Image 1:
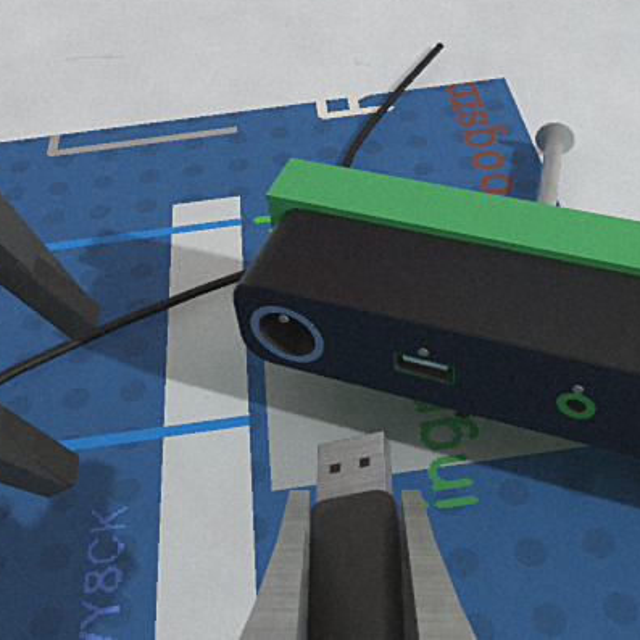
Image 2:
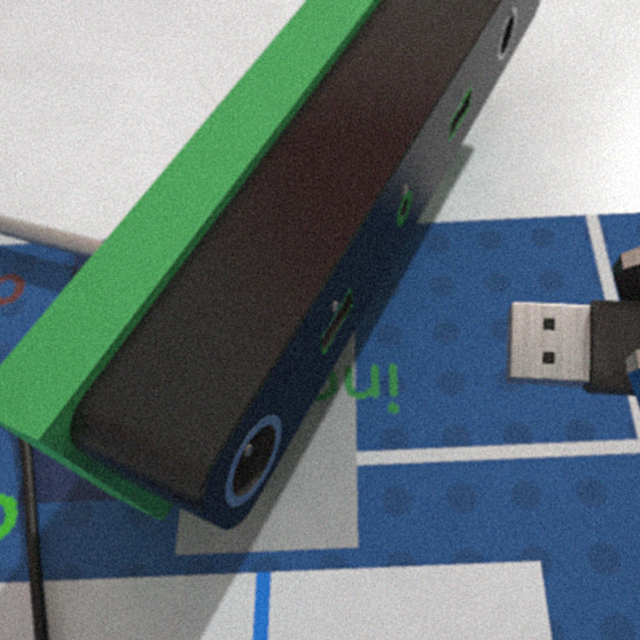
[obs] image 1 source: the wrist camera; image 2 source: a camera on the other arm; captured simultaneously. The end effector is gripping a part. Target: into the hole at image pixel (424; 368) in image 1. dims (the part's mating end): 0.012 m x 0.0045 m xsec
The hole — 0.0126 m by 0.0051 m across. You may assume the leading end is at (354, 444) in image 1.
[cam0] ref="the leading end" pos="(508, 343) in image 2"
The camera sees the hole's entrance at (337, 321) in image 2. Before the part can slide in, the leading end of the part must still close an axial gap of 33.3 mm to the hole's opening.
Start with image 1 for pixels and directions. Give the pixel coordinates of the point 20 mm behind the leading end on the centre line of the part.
(354, 550)
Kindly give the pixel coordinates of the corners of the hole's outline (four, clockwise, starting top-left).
(395, 353), (453, 367), (453, 383), (396, 369)
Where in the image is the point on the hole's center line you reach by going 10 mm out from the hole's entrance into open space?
(409, 405)
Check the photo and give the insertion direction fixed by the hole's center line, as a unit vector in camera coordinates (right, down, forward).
[0.36, -0.63, 0.68]
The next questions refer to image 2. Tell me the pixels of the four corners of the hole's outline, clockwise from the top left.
(350, 289), (352, 304), (323, 353), (320, 340)
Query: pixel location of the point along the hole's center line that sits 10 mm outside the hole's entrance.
(383, 339)
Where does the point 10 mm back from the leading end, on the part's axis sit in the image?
(573, 346)
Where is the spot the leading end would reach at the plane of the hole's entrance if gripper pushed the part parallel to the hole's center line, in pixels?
(321, 272)
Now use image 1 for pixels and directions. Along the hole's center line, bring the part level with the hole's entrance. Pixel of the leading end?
(413, 309)
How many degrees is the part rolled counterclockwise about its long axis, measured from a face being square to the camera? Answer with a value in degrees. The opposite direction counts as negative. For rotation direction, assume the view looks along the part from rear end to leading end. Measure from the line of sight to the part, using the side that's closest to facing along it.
+19
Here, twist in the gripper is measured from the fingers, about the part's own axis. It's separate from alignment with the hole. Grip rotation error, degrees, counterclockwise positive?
+20°
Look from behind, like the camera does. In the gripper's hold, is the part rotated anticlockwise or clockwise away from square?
It's rotated anticlockwise by 20 degrees.
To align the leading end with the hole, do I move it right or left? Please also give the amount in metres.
0.007 m right
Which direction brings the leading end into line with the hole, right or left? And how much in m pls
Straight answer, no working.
0.007 m right
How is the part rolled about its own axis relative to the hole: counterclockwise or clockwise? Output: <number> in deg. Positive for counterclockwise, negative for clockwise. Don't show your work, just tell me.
+15
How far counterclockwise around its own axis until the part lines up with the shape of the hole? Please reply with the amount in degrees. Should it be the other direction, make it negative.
-15
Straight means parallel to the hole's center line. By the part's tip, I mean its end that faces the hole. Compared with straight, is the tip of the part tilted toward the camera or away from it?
The tip is tilted 6° away from the camera.
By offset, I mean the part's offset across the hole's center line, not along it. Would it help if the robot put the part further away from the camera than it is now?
Yes
